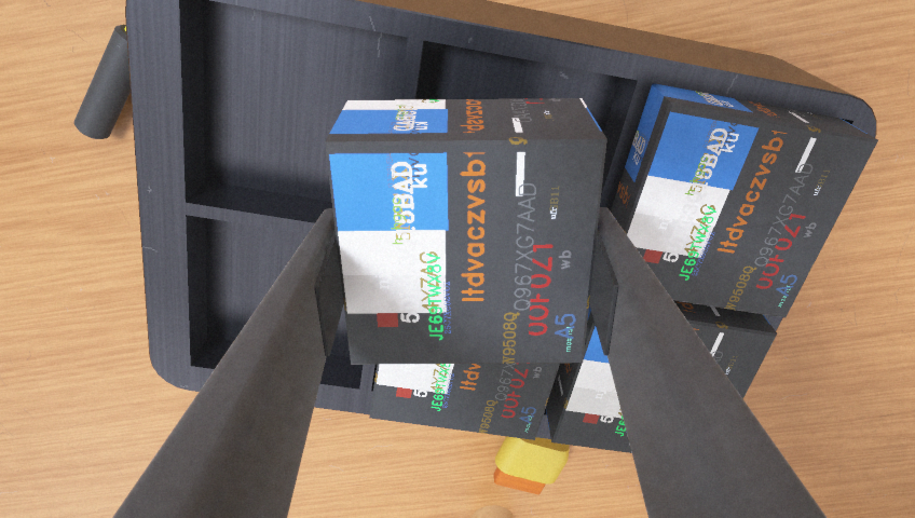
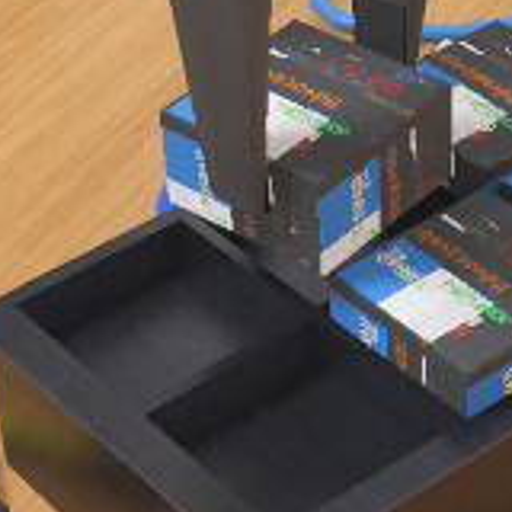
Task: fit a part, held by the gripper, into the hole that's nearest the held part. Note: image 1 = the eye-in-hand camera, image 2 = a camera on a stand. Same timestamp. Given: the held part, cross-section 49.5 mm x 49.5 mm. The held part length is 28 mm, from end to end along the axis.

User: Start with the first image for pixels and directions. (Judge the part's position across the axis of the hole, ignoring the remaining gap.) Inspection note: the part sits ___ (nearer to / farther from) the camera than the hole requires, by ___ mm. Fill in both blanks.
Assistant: Farther from, 2.6 mm
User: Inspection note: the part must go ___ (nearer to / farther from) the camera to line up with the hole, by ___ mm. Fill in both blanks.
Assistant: Nearer to, 2.6 mm
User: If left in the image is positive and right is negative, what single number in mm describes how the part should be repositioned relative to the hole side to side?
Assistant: -11.4 mm
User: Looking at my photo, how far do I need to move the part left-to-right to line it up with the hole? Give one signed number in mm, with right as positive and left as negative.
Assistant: +11.4 mm
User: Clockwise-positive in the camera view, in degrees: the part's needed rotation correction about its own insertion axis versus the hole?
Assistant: 11°
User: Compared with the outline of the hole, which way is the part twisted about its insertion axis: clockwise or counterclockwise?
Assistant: It's twisted counterclockwise.
